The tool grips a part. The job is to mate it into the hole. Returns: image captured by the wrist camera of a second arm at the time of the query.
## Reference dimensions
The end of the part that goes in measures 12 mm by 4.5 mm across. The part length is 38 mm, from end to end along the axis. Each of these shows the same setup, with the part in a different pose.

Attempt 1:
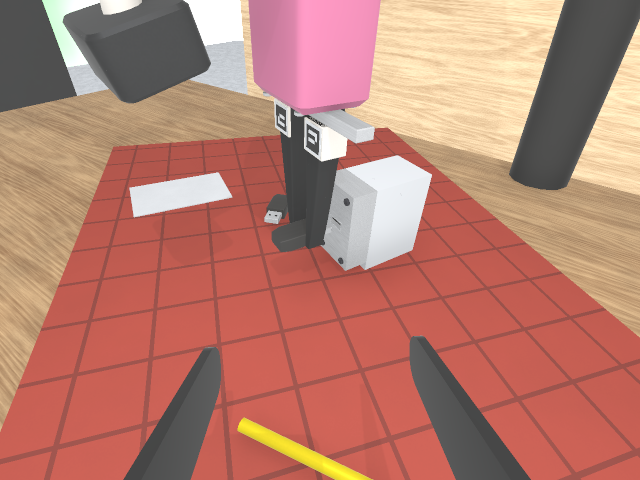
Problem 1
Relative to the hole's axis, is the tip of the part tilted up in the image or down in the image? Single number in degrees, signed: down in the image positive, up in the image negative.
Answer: 0
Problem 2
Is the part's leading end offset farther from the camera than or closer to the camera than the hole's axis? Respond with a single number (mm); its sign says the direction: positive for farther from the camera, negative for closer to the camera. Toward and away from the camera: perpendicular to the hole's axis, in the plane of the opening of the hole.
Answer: 0.0
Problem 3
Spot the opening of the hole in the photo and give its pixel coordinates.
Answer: (335, 222)

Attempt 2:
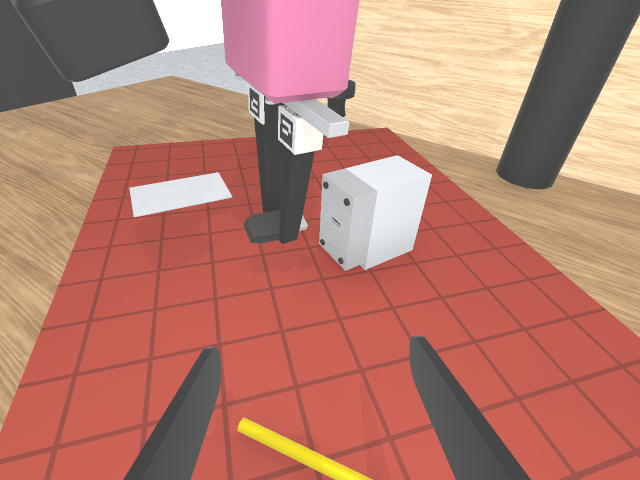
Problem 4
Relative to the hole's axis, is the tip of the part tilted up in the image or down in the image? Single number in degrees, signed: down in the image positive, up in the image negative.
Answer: 5
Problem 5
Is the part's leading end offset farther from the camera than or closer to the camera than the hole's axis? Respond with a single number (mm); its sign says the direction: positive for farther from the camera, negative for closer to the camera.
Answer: -0.9
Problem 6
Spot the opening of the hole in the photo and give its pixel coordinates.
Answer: (335, 222)

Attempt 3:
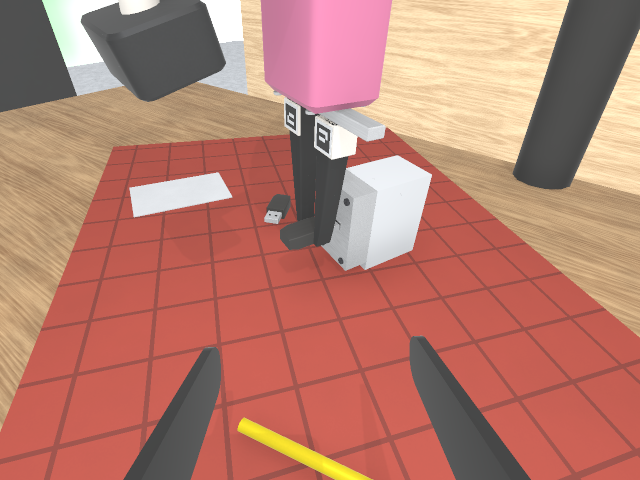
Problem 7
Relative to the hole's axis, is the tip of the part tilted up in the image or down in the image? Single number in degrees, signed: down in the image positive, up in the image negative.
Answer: -1
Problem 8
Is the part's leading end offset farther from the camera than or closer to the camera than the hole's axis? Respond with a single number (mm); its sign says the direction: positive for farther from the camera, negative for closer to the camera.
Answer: 0.0
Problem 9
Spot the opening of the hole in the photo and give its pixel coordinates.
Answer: (335, 222)
